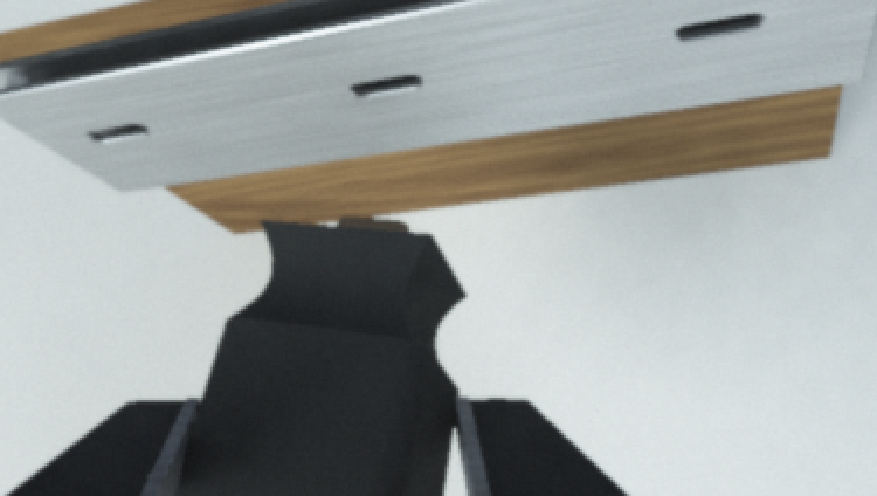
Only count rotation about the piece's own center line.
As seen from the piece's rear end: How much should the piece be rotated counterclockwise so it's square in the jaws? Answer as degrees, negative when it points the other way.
-17

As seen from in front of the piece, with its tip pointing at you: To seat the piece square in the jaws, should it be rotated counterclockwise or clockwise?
Counterclockwise

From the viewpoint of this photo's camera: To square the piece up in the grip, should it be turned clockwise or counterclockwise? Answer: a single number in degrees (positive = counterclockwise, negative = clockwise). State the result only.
-17

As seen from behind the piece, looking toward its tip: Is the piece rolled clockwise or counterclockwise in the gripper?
Counterclockwise
